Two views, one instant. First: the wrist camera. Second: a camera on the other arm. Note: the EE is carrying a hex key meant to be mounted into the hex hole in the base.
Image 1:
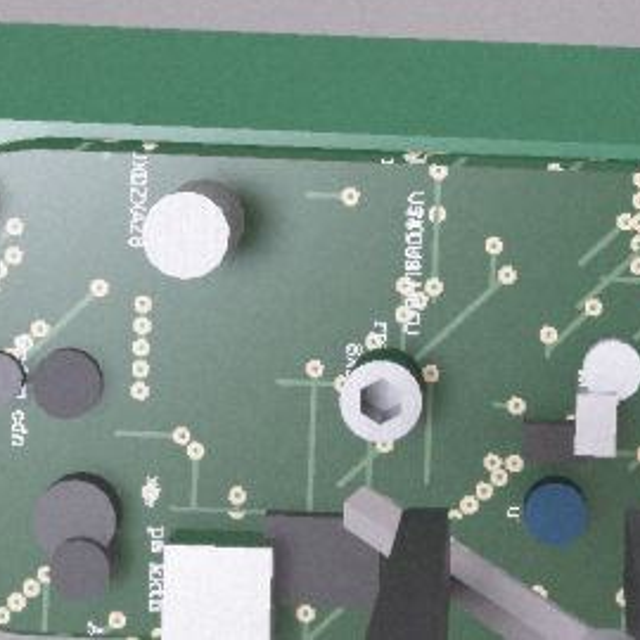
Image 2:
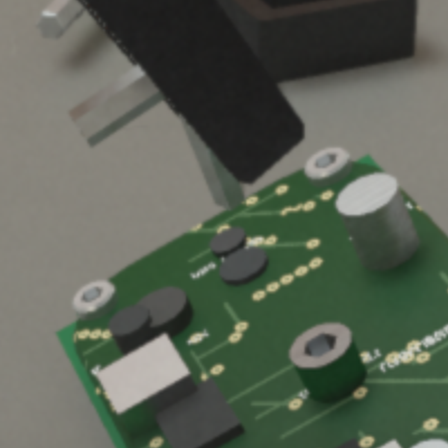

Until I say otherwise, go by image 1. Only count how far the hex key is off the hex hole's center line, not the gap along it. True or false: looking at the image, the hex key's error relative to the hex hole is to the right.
True

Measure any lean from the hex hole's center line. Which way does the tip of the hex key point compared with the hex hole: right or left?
Left

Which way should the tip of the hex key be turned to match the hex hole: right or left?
Right

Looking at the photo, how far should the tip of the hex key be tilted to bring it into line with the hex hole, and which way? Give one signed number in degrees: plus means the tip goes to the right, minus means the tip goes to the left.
34°

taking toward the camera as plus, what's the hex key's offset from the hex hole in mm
-1.8 mm

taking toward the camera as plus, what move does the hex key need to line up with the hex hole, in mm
+1.8 mm

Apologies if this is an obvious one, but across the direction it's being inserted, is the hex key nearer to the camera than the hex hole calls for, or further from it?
further
